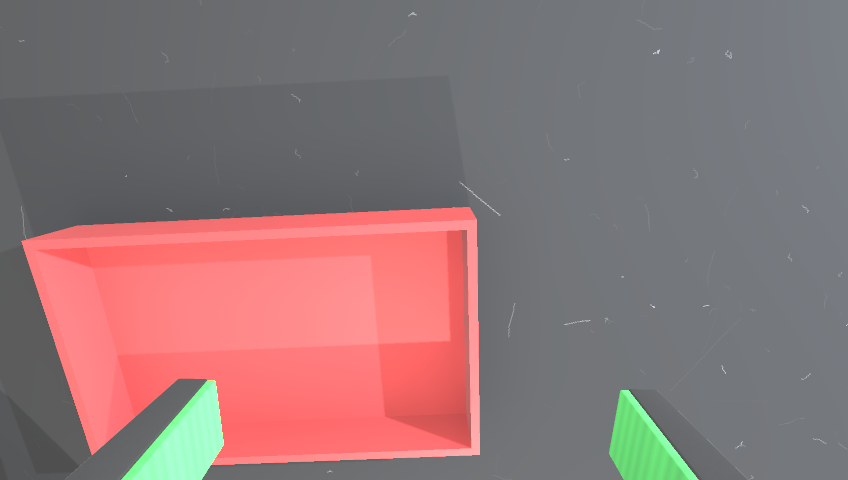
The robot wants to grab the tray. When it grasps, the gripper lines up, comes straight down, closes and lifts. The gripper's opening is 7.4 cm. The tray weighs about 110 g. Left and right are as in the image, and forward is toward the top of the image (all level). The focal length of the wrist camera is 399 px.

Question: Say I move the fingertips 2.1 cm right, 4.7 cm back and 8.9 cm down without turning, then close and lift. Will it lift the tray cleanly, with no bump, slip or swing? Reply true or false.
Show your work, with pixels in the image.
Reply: Open fingertips: [385, 363] and [555, 367]
Their height above the table: 2.9 cm
Way in: clear.
Between the pads: nothing. They close 0.2 cm short of it.
Answer: false
